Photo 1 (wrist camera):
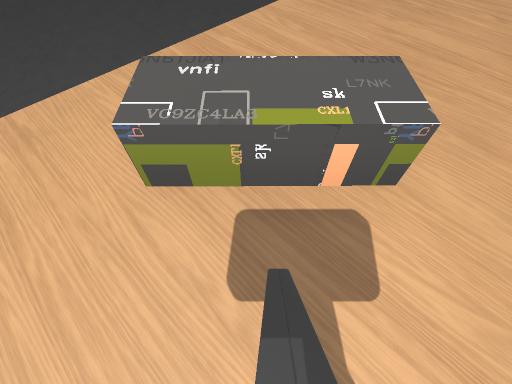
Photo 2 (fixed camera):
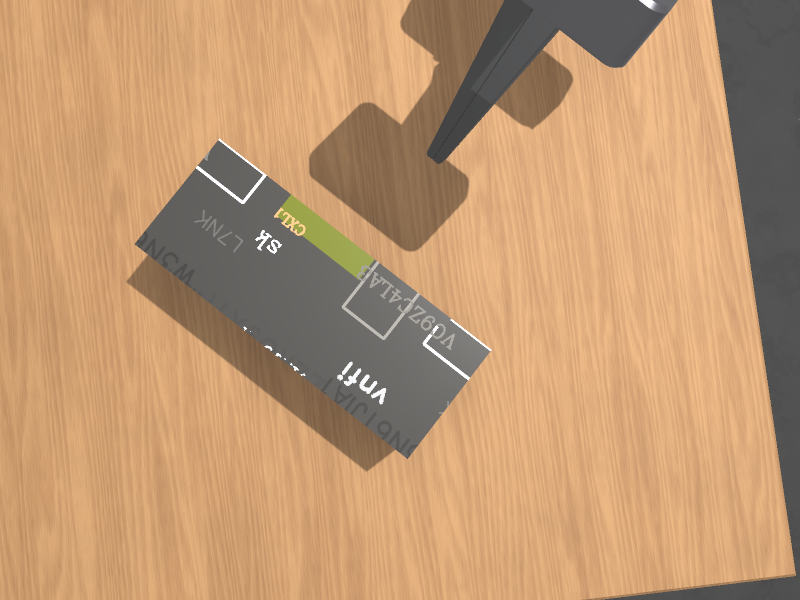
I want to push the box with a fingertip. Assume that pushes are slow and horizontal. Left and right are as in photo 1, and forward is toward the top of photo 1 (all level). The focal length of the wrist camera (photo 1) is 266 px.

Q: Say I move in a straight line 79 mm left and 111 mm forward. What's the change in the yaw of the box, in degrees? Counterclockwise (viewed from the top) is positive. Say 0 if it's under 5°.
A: -26

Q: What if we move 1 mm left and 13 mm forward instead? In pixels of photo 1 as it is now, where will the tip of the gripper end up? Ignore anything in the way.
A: (275, 246)

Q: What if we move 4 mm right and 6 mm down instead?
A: (285, 278)

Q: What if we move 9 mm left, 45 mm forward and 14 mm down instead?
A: (256, 205)
